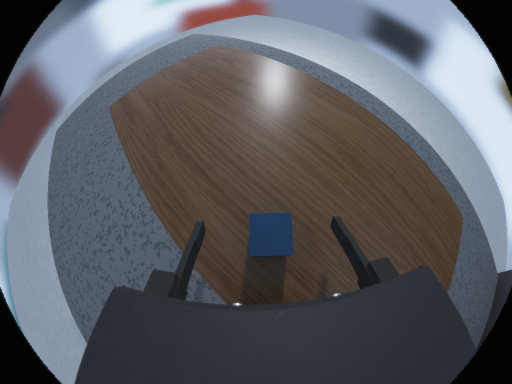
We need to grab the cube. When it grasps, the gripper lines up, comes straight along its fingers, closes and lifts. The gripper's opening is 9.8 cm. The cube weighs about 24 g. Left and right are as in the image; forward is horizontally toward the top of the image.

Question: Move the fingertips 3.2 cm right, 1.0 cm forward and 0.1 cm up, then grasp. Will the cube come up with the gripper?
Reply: Yes

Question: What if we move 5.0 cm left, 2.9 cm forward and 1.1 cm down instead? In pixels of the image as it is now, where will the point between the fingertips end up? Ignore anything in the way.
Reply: (210, 194)

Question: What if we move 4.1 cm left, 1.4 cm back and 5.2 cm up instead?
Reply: (185, 230)

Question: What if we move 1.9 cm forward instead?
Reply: (269, 201)
